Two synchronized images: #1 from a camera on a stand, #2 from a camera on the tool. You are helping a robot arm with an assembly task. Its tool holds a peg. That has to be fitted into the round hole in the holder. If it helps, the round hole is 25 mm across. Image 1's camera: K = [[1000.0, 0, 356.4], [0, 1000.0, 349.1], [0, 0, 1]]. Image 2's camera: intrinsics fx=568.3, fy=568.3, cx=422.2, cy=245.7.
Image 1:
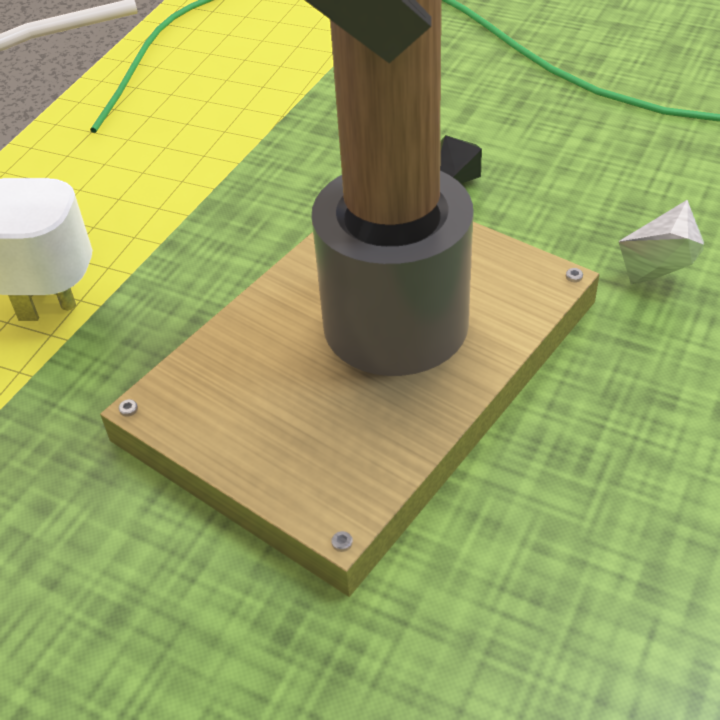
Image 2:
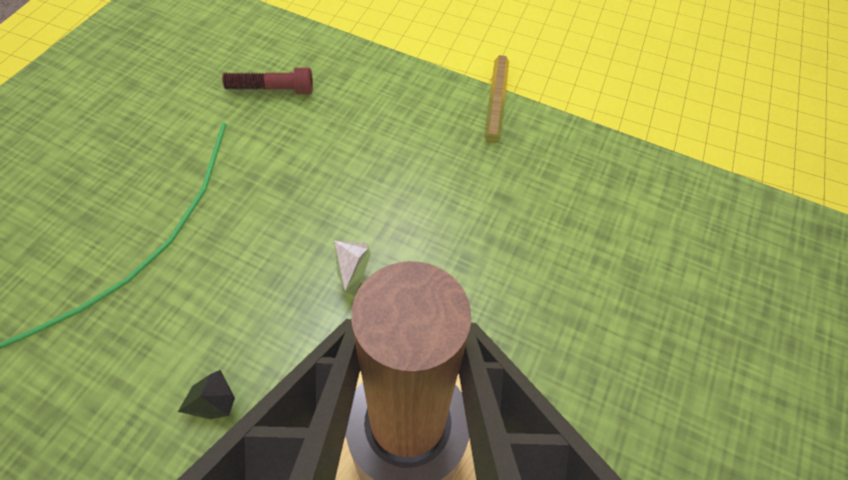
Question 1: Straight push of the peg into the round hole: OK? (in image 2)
Yes. It's lined up and straight, so slide it straight in.
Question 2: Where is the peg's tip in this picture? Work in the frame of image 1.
(391, 193)
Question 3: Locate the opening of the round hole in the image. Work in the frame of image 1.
(392, 210)
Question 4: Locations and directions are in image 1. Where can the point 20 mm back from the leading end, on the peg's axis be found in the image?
(389, 126)
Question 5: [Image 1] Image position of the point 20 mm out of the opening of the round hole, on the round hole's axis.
(389, 144)
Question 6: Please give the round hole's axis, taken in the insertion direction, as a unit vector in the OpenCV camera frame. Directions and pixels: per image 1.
[0.05, 0.69, 0.72]
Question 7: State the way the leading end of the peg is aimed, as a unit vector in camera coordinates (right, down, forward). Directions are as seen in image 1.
[0.05, 0.69, 0.72]
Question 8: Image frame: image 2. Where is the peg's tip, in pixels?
(407, 417)
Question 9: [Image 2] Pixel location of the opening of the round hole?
(407, 421)
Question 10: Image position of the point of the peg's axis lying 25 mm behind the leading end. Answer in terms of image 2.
(408, 394)
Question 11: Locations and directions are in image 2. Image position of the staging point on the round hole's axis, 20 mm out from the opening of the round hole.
(408, 404)
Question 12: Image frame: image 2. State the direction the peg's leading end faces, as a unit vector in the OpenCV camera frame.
[-0.03, 0.52, 0.85]
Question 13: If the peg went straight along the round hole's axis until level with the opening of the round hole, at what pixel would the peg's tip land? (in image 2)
(407, 421)
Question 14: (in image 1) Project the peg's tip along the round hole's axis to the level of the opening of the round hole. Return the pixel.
(392, 209)
